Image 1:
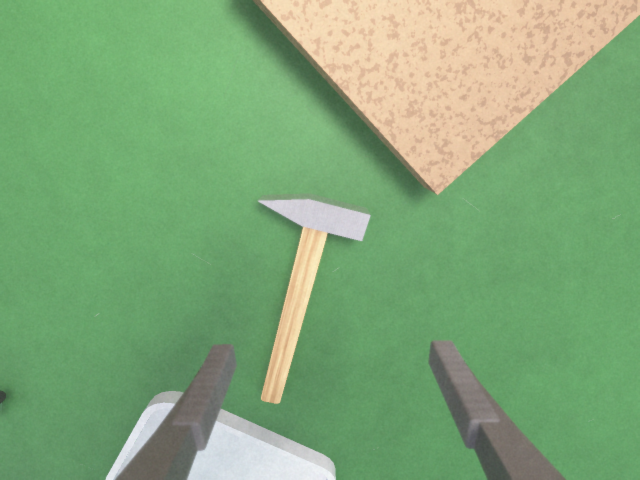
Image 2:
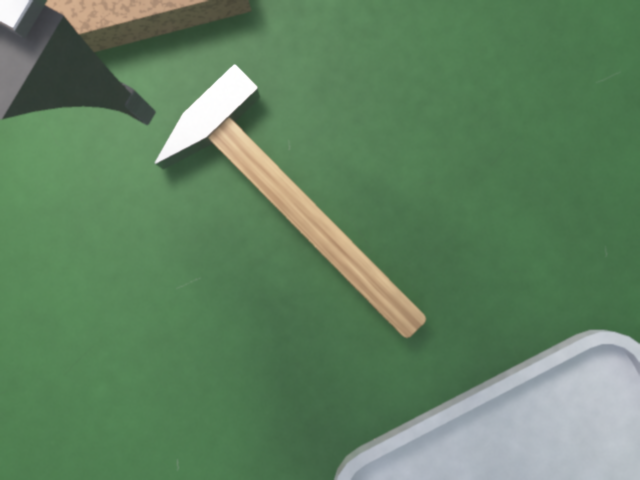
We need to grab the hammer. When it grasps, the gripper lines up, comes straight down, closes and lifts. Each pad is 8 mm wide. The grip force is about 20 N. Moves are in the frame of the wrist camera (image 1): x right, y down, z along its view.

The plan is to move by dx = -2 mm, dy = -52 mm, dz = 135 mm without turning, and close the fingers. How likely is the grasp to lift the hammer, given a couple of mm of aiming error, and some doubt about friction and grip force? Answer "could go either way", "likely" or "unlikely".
could go either way

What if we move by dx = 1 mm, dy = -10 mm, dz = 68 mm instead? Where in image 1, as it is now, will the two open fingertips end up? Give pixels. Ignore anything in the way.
(270, 294) and (388, 291)

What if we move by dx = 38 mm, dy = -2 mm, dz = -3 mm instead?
(341, 354) and (542, 351)

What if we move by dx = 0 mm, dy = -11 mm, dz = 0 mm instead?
(235, 325) and (429, 322)

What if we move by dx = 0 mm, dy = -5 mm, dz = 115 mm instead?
(279, 289) and (372, 287)

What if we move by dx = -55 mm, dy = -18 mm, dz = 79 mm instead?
(183, 278) and (293, 276)

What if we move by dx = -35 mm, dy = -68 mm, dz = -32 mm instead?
(64, 137) and (336, 127)
